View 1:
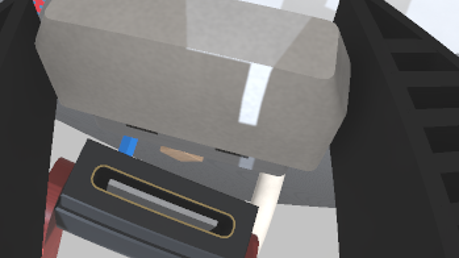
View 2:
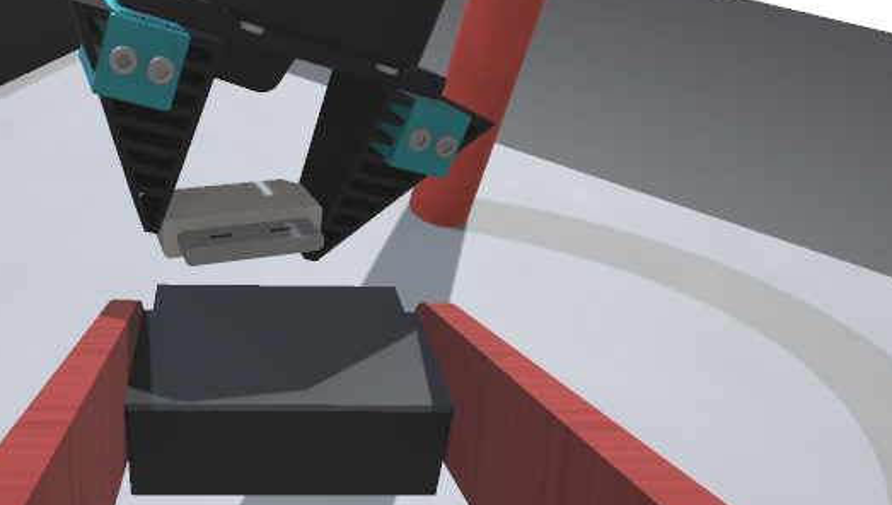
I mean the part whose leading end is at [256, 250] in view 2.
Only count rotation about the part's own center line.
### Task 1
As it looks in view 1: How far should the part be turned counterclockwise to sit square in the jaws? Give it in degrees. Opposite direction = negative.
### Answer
+17.6
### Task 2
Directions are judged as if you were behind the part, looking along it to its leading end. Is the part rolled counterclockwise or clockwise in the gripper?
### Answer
Clockwise
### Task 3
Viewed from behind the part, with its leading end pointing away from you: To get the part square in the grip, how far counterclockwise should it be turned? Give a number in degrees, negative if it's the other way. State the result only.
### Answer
+17.6
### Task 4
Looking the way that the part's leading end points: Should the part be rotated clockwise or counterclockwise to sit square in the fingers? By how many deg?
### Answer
Counterclockwise, 17.6 degrees
